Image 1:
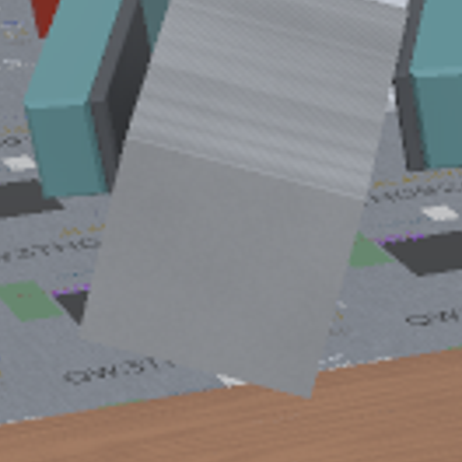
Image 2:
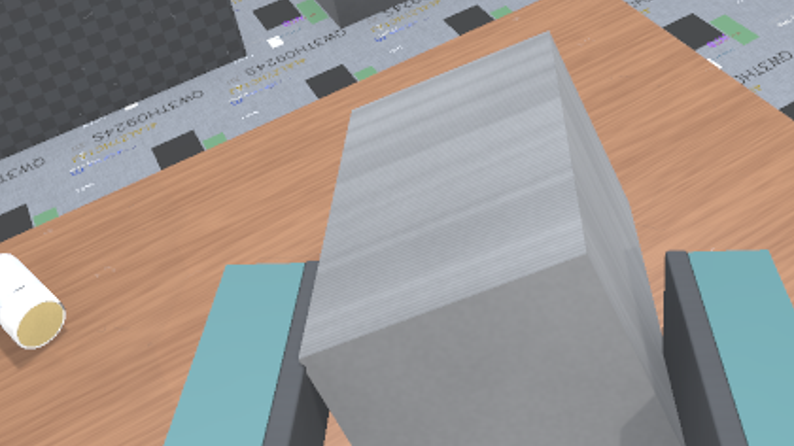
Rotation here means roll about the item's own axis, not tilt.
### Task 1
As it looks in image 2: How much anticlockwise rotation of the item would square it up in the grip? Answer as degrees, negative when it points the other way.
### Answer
-22
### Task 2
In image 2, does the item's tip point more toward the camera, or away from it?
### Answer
Away
